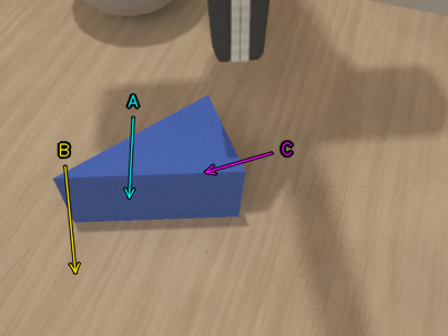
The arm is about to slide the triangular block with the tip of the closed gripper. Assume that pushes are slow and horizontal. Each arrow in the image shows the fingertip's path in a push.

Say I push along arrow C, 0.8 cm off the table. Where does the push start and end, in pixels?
From (271, 153) to (205, 172)

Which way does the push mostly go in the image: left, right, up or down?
left

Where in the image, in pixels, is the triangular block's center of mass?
(172, 171)

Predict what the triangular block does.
It slides along with almost no turn.
